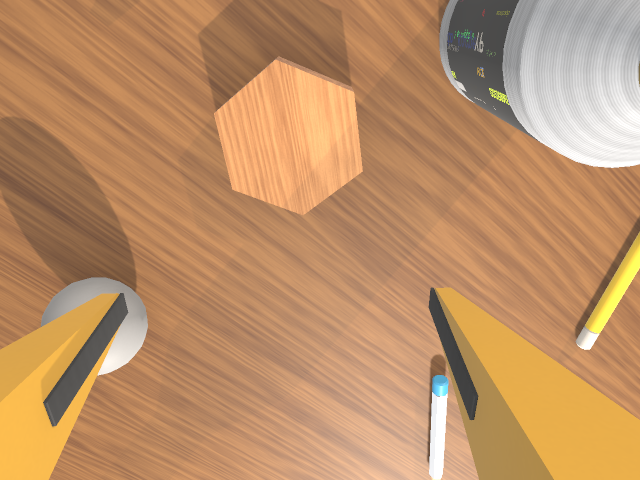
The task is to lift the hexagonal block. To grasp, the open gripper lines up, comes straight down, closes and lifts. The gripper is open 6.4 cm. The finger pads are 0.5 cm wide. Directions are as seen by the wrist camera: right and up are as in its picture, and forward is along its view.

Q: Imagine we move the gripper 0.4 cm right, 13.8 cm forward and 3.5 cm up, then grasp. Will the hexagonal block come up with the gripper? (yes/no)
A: no

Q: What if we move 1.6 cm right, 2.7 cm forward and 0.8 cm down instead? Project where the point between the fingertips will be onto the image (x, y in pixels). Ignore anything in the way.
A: (346, 316)

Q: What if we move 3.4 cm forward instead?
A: (288, 284)

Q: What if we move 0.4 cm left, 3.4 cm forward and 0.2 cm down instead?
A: (272, 291)

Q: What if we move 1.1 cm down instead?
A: (277, 353)
